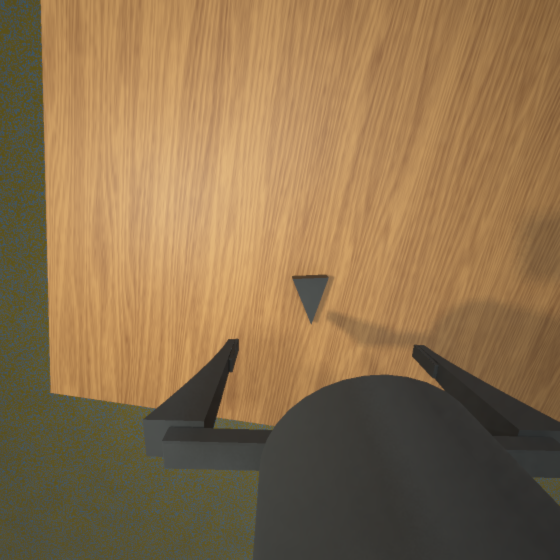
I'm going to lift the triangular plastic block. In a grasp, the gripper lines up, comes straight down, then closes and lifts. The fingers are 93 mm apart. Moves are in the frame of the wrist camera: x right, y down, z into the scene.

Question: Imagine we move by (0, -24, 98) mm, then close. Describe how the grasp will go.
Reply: A finger catches its edge, and pushes it aside.

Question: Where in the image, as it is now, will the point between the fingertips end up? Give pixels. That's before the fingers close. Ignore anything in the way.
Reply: (307, 293)

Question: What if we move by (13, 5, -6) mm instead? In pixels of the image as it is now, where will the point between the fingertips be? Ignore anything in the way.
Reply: (352, 361)

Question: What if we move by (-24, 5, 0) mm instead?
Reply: (280, 356)

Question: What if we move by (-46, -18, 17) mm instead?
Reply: (244, 310)

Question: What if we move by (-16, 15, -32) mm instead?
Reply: (299, 402)
